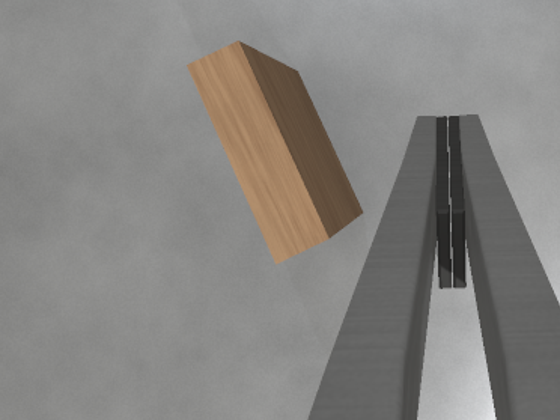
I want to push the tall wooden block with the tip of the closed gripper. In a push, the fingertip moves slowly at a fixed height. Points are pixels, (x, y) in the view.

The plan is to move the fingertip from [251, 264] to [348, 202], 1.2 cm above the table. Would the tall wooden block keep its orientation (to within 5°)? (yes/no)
no

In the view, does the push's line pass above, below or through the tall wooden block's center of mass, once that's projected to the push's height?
Below it

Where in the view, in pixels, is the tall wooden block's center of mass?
[289, 150]

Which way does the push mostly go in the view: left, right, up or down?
right
